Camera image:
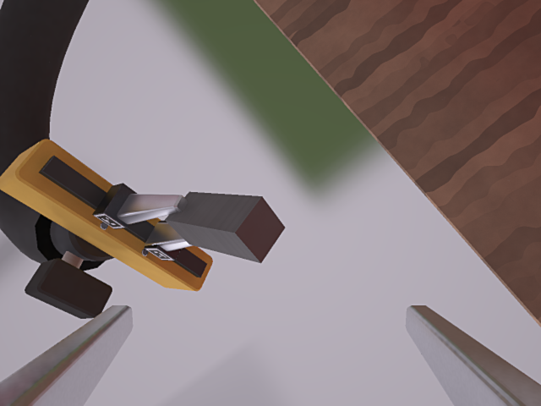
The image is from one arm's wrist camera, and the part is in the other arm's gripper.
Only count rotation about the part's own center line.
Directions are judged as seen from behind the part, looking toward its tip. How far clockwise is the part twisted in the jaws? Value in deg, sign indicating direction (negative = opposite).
-8.1
